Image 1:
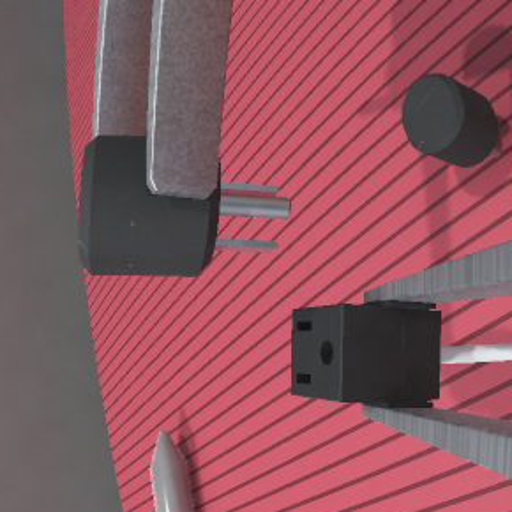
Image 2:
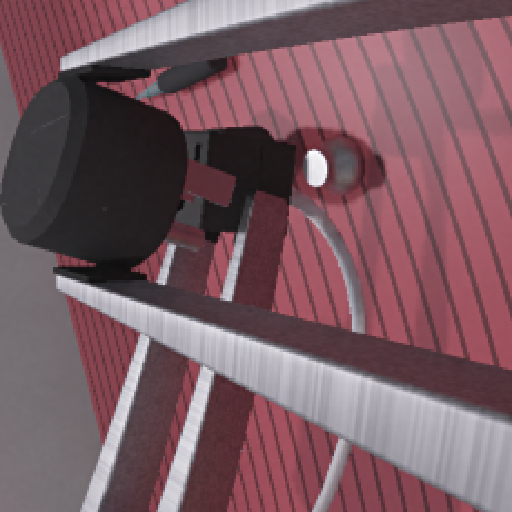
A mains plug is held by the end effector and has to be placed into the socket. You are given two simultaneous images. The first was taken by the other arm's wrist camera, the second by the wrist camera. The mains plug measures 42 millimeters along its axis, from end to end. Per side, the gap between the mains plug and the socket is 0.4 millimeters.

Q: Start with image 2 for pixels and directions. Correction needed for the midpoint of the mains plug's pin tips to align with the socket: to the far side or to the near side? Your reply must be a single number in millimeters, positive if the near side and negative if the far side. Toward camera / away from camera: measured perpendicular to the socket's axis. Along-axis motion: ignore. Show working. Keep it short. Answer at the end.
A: Image 2: tip at (206, 213), socket at (180, 177)
Image 1: tip at (281, 215), socket at (314, 352)
Let g be the gap along the axis, d the offset away from image 2's camera, and s the offset downward in image 2
s ≈ 7.6 mm
In image 2 it looks -6.4 mm out along the axis: 0.83 g + 0.56 d - 0.01 s = -6.4
In image 1 it looks -29.8 mm across the axis (down is positive): 1.0 d - 0.01 s = -29.8
Solving: g = 12.4 mm, d = -29.7 mm
So: -29.7

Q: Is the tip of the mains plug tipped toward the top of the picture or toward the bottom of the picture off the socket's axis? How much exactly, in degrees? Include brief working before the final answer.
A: Tip at (206, 213)
30 mm back along its center line: (87, 172)
If it were straight, that would be at (81, 202)
The difference has a component of 30.7 px toward the top of the picture
At about 5.21 px/mm, that's 30.7 / 5.21 = 5.9 mm
Its tail end leans asin(5.9 / 30) = 11° that way, so its tip points toward the bottom of the picture
So: down, 11°

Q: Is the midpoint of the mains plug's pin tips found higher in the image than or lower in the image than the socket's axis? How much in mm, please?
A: lower, 7.6 mm

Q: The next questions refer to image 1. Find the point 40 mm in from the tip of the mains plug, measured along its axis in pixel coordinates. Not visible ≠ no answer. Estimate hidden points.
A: (93, 206)

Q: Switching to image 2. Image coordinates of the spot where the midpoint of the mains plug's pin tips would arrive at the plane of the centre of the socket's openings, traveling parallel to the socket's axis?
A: (252, 218)

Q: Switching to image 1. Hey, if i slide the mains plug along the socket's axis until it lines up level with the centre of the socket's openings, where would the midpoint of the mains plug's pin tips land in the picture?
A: (331, 221)
